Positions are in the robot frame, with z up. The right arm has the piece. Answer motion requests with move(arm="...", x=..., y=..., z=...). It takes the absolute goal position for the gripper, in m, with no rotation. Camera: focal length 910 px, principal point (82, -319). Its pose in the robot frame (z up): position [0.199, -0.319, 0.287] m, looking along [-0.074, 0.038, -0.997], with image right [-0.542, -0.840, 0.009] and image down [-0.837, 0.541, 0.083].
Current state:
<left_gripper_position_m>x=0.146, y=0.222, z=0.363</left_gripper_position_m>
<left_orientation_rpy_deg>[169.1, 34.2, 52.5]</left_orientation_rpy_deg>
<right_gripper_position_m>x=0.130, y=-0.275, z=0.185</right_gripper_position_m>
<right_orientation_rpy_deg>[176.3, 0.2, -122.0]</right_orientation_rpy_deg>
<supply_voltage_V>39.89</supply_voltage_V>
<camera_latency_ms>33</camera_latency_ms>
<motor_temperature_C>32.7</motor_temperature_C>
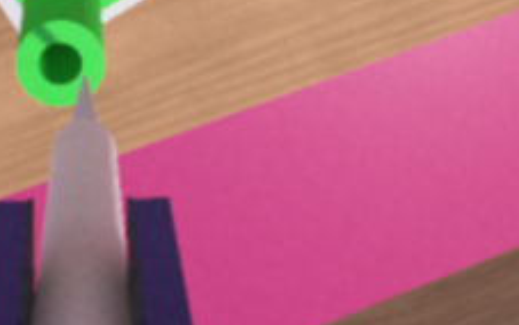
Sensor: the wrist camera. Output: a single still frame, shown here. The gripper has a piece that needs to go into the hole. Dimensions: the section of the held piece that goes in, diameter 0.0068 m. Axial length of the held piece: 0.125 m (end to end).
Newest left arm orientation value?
[169.1, 34.2, 52.5]
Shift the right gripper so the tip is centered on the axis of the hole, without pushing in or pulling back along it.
move(arm="right", x=0.135, y=-0.271, z=0.185)
